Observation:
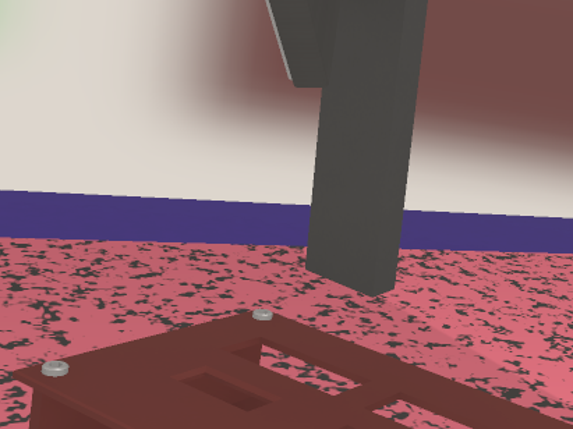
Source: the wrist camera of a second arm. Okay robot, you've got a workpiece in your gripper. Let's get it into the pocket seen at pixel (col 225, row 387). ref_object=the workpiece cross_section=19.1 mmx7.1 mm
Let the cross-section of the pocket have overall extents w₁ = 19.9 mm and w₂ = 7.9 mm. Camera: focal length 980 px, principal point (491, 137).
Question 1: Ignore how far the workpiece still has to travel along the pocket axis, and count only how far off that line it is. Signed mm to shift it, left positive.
22.3 mm

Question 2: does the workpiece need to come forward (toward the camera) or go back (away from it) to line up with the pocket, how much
forward, 4.4 mm

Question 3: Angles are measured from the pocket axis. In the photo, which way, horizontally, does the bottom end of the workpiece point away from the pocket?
Right

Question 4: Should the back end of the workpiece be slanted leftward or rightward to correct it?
It should be slanted rightward.

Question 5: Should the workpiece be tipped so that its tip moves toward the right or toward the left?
Its tip should move toward the left.

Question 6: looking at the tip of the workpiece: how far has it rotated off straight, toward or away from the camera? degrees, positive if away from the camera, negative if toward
+6°

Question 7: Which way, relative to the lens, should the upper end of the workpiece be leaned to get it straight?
Away from the lens

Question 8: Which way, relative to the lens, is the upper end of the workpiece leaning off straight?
Toward the lens
